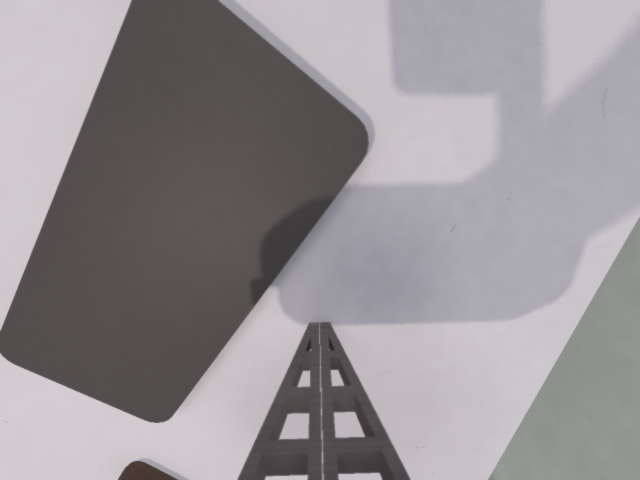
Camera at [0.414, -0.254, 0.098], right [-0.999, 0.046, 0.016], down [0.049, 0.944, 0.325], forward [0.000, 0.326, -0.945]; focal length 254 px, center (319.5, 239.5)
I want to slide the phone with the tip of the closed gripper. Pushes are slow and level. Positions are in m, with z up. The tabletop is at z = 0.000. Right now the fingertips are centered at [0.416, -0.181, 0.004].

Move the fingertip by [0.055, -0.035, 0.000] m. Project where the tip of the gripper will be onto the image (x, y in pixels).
[176, 259]

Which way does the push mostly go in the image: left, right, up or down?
left

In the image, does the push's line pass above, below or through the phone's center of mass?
Through it

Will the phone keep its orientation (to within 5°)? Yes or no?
Yes
